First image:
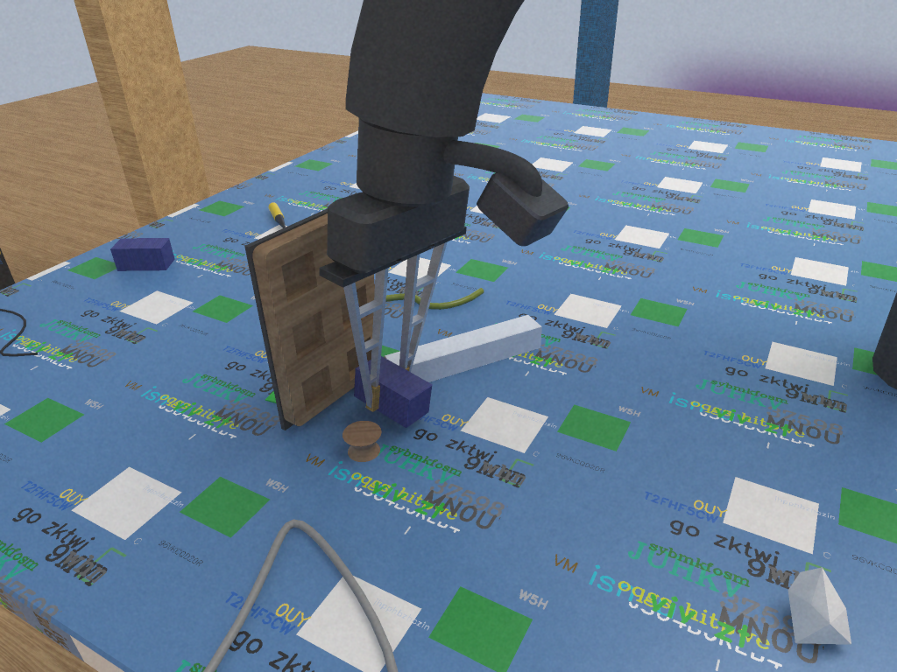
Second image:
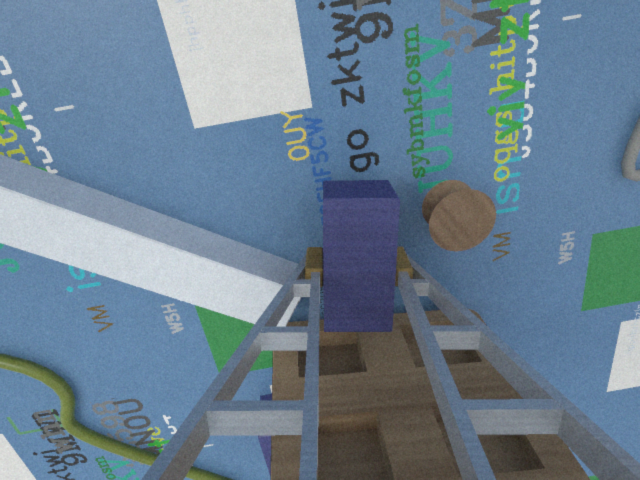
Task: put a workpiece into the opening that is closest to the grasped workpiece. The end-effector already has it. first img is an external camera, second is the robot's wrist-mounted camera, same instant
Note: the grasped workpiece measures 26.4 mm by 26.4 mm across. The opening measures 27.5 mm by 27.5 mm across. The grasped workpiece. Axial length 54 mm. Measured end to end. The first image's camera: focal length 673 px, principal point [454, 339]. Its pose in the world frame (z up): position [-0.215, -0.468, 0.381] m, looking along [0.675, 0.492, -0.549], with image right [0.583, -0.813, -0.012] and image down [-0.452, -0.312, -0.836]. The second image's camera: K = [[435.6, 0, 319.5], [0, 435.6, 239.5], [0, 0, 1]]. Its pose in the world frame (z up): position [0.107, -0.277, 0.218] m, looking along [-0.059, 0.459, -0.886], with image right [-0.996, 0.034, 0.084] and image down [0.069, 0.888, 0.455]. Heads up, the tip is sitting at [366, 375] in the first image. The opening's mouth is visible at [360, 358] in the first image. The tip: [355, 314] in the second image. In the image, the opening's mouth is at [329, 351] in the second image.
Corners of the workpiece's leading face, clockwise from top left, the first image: [355, 368], [378, 355], [376, 381], [354, 395]
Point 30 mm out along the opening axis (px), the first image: [389, 371]
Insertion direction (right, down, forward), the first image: [-0.81, -0.31, 0.49]
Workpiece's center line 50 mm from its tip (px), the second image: [358, 198]
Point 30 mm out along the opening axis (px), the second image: [327, 292]
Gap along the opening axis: 16.1 mm
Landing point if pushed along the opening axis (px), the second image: [355, 345]
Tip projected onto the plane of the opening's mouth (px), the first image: [350, 368]
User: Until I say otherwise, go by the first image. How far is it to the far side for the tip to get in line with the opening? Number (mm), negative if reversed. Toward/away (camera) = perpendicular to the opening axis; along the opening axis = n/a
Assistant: 6.4
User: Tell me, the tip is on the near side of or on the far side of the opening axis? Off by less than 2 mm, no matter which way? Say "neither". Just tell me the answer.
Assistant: Near side
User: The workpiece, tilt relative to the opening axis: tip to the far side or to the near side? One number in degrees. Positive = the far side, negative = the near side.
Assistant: -2.6
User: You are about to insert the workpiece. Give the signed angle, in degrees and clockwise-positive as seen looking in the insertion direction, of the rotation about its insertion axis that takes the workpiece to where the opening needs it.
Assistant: -5.0°
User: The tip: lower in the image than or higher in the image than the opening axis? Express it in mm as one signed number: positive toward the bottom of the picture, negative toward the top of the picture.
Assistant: 9.9
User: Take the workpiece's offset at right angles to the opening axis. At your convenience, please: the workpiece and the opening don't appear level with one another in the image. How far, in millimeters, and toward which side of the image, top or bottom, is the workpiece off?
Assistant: Toward the bottom, 9.9 mm
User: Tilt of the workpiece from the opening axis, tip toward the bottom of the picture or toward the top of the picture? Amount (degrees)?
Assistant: Up, 5.1°
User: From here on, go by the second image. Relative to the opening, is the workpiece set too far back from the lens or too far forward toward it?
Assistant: Too far back from the lens, 3.8 mm.
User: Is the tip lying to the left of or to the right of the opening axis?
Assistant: Right
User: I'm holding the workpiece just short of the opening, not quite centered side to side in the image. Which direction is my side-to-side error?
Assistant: Rightward.
